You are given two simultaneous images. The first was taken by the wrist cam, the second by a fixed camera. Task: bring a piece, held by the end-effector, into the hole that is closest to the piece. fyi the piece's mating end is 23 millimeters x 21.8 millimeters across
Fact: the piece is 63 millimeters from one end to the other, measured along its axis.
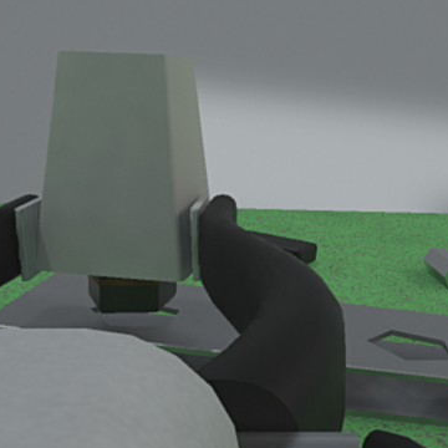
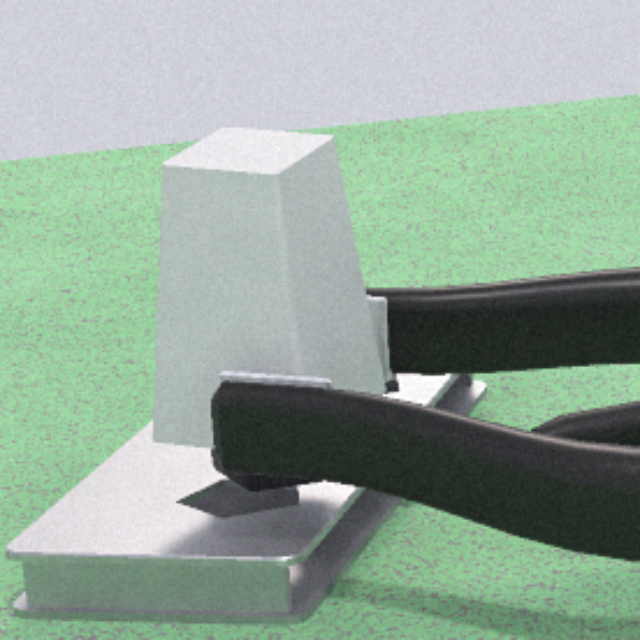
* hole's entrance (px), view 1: [136, 313]
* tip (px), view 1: [132, 301]
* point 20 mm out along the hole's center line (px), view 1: [142, 242]
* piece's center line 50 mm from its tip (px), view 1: [129, 107]
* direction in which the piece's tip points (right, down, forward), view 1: [-0.04, 0.98, 0.21]
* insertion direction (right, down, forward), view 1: [-0.12, 0.98, 0.17]
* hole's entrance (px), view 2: [243, 496]
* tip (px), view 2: [276, 469]
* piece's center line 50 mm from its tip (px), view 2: [255, 216]
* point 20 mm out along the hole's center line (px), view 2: [233, 396]
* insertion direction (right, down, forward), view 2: [0.02, 0.93, 0.36]
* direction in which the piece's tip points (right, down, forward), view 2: [-0.01, 0.90, 0.44]
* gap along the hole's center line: 5.6 mm
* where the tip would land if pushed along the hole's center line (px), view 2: [279, 497]
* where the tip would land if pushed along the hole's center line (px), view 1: [130, 321]
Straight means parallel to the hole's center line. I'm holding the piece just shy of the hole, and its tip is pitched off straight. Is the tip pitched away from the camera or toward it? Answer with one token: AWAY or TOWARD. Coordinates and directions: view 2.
AWAY
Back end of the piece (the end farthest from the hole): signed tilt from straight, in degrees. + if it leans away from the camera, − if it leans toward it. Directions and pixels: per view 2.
-5.0°
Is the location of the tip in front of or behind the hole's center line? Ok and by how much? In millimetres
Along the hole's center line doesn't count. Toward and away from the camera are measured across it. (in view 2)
in front, 2.3 mm
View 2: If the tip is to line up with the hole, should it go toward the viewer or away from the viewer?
away
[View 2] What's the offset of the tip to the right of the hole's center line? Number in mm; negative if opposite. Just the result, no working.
6.7
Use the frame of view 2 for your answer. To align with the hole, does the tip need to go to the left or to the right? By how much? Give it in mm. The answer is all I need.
left, 6.7 mm
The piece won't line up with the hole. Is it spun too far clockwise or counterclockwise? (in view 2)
It's spun 8.1° too far clockwise.
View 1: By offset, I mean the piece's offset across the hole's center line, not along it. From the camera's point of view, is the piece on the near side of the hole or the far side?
The near side.
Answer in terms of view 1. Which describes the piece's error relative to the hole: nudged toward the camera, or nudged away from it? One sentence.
It's nudged toward the camera.
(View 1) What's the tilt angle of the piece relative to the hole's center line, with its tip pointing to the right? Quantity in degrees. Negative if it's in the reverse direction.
4.9
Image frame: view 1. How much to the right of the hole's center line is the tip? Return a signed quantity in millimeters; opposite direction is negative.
-1.5
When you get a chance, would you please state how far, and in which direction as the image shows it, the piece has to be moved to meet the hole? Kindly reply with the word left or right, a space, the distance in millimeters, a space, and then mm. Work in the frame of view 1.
right 1.5 mm
